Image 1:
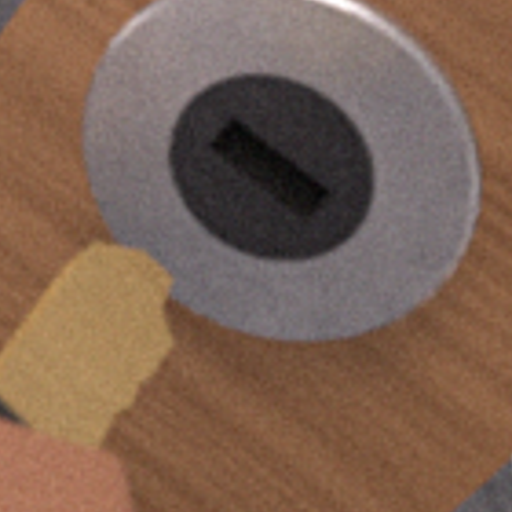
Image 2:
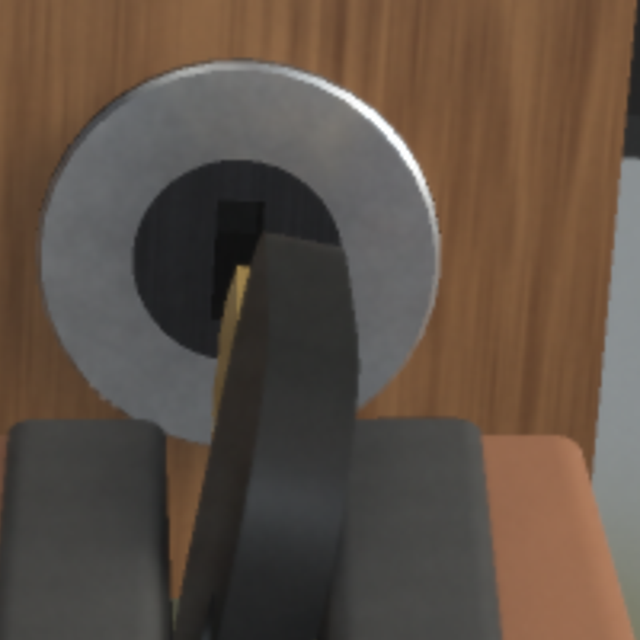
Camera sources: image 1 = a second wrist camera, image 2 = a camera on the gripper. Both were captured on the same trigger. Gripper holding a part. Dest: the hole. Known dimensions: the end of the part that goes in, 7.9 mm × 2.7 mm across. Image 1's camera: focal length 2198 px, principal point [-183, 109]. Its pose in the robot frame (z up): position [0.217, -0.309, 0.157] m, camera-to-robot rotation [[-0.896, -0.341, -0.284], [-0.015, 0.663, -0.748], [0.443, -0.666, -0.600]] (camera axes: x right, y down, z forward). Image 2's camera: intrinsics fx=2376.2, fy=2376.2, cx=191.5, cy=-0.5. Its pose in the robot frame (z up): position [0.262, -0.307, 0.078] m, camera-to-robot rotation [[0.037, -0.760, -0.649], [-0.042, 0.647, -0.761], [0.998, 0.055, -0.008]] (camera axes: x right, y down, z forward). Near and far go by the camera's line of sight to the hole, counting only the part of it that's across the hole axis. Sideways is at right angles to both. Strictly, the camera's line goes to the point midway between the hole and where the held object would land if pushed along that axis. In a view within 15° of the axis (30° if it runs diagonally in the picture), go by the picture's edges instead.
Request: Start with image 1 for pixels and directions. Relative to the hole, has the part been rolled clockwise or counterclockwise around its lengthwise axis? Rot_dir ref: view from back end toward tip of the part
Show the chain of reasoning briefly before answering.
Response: Across its tip, its midline runs from [130, 263] to [158, 291]
Matched to the hole, that would run from [128, 265] to [160, 290]
So it's rolled about 8° clockwise
Final answer: clockwise

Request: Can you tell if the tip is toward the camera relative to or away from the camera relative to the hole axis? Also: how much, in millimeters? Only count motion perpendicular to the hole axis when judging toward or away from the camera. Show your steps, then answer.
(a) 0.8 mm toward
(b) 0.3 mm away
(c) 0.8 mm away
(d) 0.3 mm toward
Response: Image 1: tip at [144, 277], hole at [270, 169]
Image 2: tip at [247, 317], hole at [237, 261]
Let g be the gap along the axis, d the offset away from image 1's camera, and s the offset to the right in image 1
s ≈ -2.8 mm
In image 1 it looks 9.3 mm out along the axis: 0.52 g + 0.85 d + 0.02 s = 9.3
In image 2 it looks 0.6 mm across the axis (right is positive): -1.0 d + 0.06 s = 0.6
Solving: g = 19.2 mm, d = -0.8 mm
Final answer: a

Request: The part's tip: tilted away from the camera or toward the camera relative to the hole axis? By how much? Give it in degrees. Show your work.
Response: If it were straight, the part would be seen about 35° from end-on
It's seen about 35° from end-on
Its back end leans 35 - 35 = 0°
Final answer: 0°

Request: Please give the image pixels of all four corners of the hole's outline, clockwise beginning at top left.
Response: [233, 114], [334, 192], [306, 223], [206, 145]

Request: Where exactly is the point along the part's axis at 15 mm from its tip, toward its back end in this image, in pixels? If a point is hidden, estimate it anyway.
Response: [53, 412]

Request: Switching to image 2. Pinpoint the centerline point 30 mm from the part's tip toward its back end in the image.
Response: [249, 540]

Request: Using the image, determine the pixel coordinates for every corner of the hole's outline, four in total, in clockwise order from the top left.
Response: [217, 199], [265, 202], [257, 322], [210, 319]

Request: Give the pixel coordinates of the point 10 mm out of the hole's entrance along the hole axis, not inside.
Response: [237, 311]

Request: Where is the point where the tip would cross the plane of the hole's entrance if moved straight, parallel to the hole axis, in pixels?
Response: [246, 219]

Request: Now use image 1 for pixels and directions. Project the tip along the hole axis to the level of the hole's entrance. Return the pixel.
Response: [238, 138]

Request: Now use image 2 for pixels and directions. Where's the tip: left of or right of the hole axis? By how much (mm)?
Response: right, 0.6 mm
